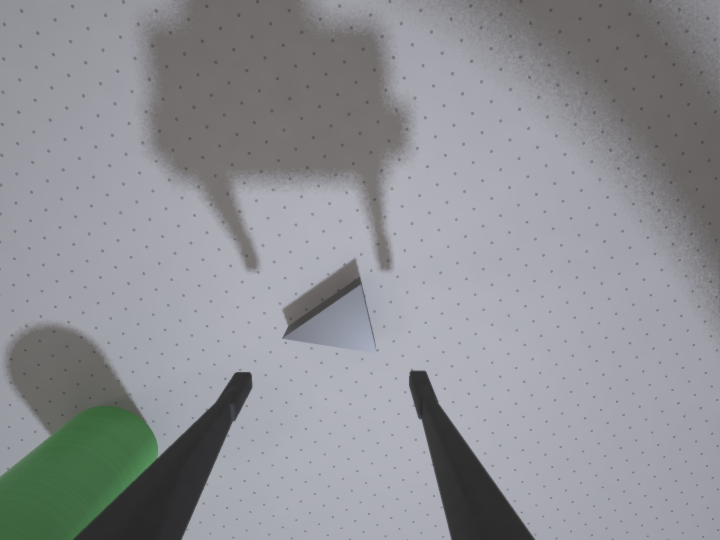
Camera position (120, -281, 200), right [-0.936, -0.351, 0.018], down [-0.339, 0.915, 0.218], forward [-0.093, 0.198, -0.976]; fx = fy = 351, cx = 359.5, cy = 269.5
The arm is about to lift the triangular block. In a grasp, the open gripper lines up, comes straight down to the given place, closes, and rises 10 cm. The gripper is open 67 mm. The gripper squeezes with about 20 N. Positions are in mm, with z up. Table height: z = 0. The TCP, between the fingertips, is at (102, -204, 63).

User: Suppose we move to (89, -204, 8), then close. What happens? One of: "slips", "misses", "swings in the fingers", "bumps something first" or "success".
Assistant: bumps something first

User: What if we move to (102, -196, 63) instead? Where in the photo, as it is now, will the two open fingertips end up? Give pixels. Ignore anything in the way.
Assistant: (247, 396) and (401, 394)

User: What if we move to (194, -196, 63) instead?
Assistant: (27, 325) and (193, 324)

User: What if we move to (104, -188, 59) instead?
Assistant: (240, 403) and (390, 401)
